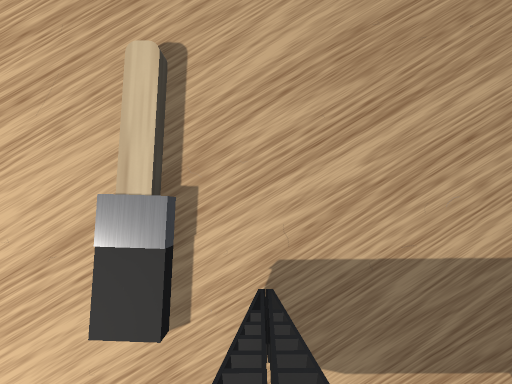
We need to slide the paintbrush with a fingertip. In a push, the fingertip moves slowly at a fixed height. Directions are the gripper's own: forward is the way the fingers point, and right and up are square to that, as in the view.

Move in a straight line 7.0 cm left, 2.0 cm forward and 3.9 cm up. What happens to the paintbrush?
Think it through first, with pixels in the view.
The push goes from [265, 297] to [127, 210].
In the view, it goes mostly left.
The center of mass is at [138, 203].
The push's line passes below the center of mass.
Pushing left, below the center of mass, turns it clockwise.
Answer: It slides, and turns clockwise by about 10° (seen from above).

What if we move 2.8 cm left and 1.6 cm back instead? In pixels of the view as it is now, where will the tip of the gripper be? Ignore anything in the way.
[204, 325]

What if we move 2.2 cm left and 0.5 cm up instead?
[219, 290]

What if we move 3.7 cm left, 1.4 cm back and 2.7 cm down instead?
[191, 361]

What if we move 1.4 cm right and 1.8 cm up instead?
[294, 268]

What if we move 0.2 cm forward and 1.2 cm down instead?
[265, 311]
